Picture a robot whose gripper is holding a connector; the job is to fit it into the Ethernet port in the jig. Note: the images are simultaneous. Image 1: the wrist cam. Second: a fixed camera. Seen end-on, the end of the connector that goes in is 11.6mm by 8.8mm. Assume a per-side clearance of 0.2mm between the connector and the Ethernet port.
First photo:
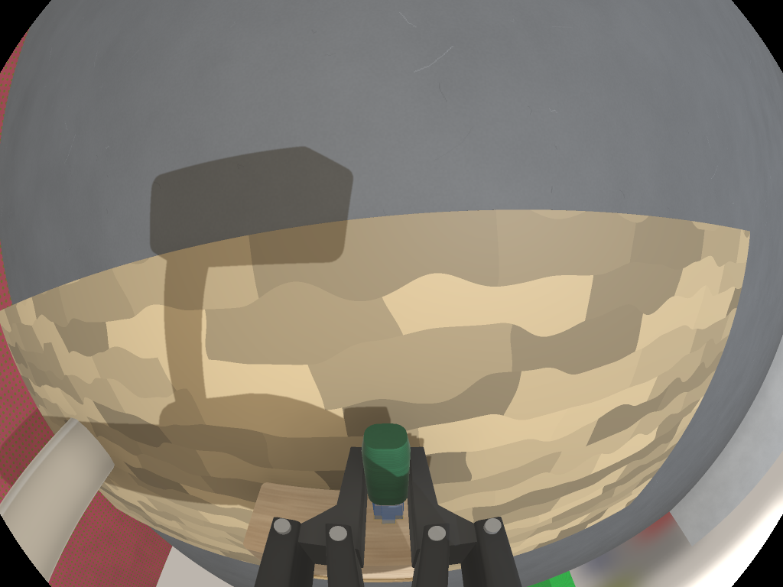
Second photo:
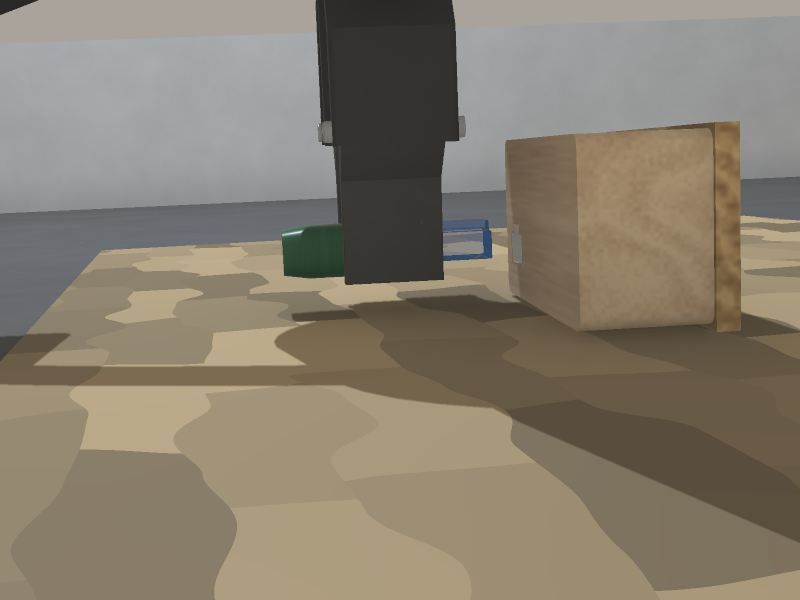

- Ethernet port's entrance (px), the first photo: (388, 512)
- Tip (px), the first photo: (388, 509)
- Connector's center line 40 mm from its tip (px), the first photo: (386, 453)
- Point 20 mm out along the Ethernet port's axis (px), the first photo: (388, 491)
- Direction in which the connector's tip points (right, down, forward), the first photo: [0.01, 0.95, 0.33]
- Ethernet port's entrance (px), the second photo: (517, 248)
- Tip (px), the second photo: (487, 242)
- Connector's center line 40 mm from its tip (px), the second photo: (320, 251)
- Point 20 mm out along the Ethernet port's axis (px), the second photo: (434, 252)
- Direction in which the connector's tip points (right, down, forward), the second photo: [0.99, -0.06, 0.11]
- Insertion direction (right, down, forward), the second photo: [0.99, -0.05, 0.09]
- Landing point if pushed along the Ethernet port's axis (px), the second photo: (516, 240)
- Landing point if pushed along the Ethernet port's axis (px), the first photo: (388, 516)
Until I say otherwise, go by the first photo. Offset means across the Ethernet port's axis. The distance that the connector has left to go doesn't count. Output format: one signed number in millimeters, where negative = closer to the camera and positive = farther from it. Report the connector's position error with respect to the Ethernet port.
-1.8
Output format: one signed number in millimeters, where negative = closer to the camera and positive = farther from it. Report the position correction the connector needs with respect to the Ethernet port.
1.8
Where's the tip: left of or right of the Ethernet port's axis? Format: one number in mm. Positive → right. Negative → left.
0.2
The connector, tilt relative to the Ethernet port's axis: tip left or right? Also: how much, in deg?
Right, 1.2°
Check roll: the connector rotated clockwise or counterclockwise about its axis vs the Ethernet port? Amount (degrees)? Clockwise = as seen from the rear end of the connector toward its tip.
Clockwise, 1.2°
